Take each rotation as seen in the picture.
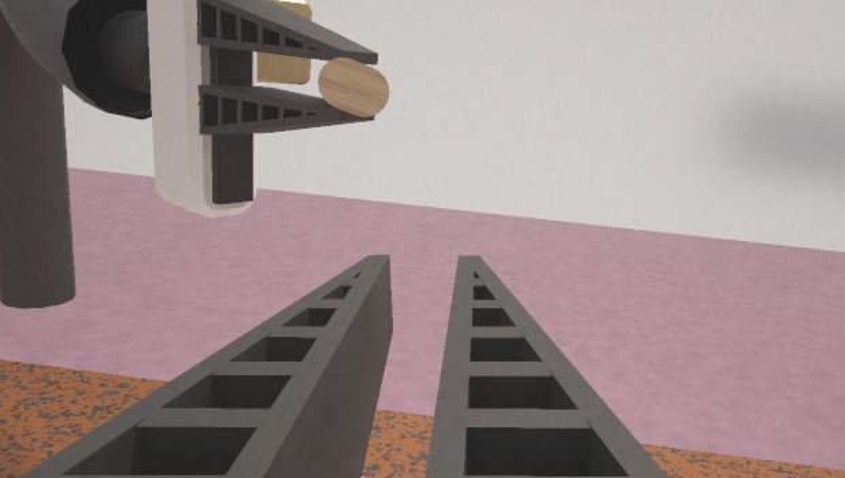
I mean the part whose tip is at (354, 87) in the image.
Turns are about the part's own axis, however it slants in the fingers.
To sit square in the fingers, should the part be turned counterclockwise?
yes

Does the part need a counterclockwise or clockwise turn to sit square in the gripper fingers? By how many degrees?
counterclockwise, 16 deg
